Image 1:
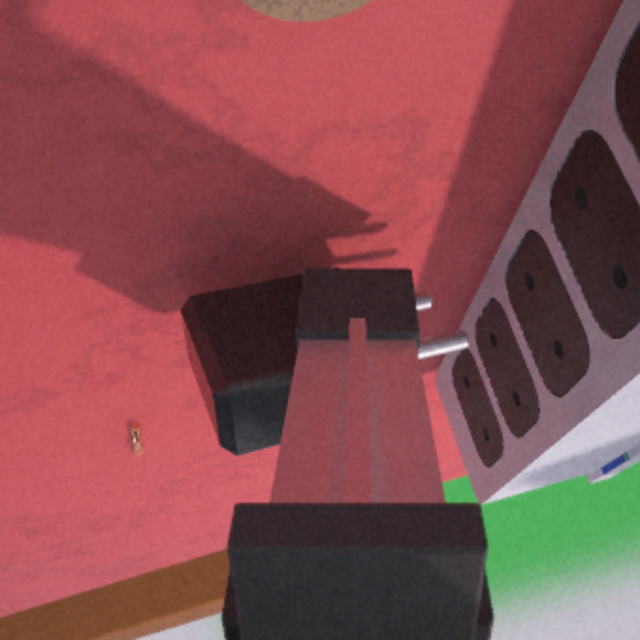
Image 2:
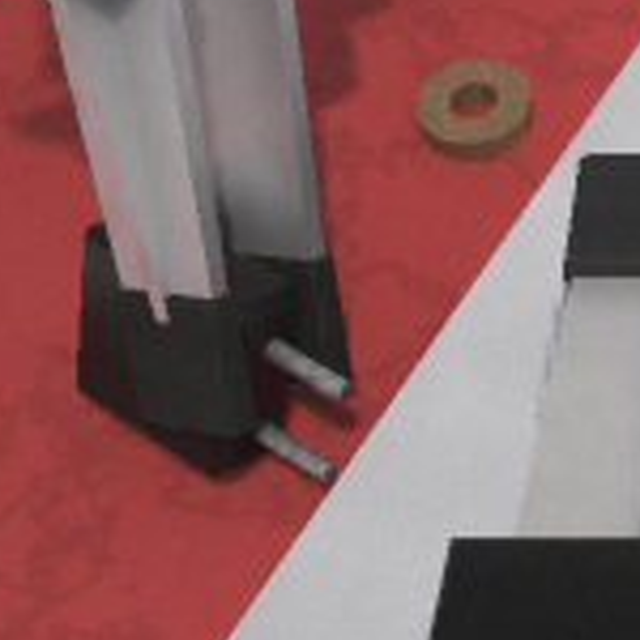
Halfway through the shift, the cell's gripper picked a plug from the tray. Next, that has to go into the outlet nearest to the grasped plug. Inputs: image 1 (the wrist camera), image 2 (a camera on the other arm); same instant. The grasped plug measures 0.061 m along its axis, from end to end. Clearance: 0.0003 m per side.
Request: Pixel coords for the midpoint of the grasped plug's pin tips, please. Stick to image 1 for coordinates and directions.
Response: (446, 318)
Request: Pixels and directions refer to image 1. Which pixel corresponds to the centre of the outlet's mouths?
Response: (543, 314)
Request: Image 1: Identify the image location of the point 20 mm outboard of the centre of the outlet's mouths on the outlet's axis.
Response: (468, 333)
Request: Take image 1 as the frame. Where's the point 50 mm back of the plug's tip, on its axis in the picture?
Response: (247, 363)
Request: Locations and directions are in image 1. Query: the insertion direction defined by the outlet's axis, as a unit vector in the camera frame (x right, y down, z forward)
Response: [0.96, -0.23, 0.19]
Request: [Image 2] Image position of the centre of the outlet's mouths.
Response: (441, 457)
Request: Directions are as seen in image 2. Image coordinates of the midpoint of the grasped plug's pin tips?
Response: (338, 434)
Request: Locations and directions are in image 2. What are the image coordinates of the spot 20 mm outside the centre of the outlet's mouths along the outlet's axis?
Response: (349, 418)
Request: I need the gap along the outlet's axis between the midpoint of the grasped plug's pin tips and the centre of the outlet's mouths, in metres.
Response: 0.0232 m
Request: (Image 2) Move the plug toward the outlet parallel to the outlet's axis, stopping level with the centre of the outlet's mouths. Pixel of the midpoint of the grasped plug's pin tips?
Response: (442, 479)
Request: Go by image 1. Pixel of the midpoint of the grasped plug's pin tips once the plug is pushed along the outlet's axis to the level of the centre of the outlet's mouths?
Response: (533, 297)
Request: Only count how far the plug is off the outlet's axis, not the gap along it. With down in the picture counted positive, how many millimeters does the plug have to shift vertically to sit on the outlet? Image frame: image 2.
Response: -3.5 mm
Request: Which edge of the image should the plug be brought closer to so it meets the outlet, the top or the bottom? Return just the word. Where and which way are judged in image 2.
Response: top
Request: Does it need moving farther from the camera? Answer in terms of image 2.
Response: No.
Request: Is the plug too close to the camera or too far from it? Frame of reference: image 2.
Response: Too far
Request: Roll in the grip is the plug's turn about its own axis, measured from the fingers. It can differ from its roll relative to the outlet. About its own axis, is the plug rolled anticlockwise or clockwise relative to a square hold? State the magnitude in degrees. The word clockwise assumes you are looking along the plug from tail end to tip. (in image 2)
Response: 0 deg
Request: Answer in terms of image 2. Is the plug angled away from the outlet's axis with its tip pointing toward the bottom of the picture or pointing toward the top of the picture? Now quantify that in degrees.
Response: Down, 7 deg
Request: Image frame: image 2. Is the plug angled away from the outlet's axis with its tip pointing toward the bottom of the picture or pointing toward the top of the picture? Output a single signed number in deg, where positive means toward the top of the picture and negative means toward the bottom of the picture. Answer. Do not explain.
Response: -7
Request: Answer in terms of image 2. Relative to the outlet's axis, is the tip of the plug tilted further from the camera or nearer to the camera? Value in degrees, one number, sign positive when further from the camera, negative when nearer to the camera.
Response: 0
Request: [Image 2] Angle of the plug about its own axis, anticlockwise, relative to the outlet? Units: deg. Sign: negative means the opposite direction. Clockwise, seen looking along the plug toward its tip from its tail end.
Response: +32
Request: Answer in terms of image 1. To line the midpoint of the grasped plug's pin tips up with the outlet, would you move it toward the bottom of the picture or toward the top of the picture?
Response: Down
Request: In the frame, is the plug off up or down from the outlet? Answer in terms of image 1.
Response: up
